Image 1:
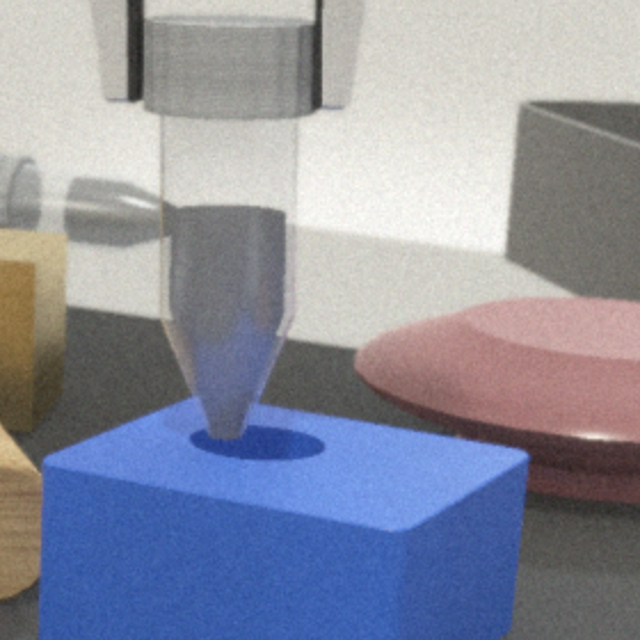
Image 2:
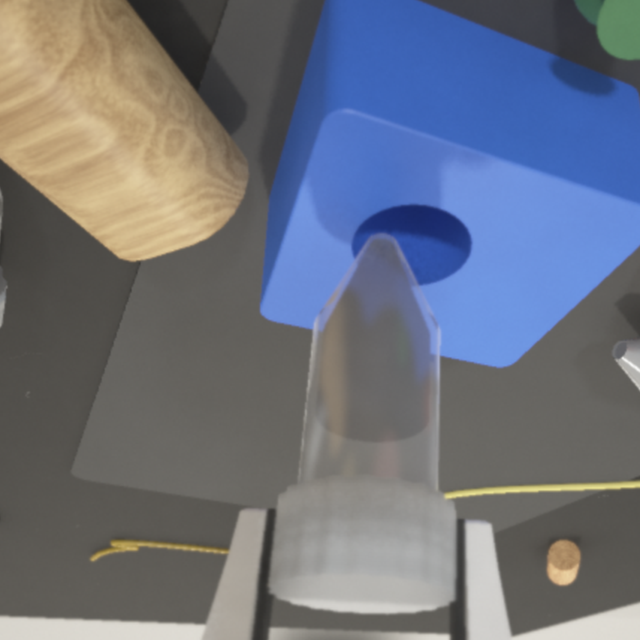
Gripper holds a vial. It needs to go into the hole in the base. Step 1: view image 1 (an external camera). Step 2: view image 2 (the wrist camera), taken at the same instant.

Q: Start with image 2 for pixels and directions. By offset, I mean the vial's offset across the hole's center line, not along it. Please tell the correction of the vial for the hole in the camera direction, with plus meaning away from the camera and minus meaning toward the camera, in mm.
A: +1.9 mm

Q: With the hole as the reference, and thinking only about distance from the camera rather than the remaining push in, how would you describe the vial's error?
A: Closer to the camera than the target

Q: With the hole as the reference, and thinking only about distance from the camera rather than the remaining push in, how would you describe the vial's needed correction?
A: Further from the camera

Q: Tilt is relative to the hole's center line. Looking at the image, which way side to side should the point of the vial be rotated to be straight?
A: Left

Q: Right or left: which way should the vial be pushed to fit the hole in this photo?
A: It should be pushed to the right.

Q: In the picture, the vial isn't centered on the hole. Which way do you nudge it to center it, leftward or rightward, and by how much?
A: Rightward, 5.9 mm
